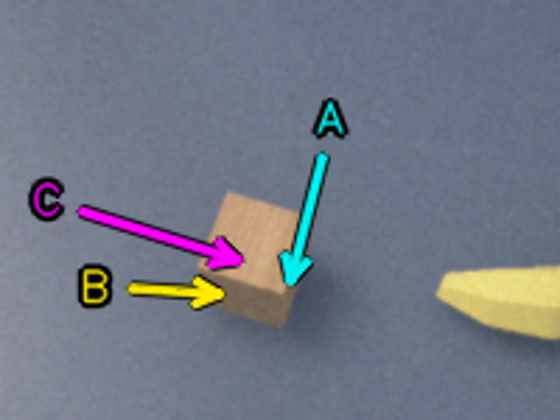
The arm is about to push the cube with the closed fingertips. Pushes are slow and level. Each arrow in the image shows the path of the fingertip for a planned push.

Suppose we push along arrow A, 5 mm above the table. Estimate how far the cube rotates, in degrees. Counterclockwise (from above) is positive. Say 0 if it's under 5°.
-45
